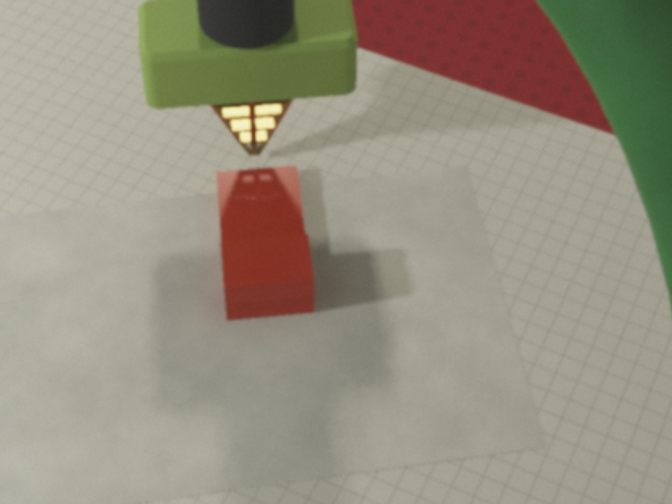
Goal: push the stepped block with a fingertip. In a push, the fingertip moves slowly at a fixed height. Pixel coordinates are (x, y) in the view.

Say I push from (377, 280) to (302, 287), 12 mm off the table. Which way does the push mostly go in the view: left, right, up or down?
left

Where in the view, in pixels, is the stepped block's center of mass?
(265, 254)

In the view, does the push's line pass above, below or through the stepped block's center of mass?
Below it

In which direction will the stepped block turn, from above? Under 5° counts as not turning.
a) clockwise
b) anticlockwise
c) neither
a
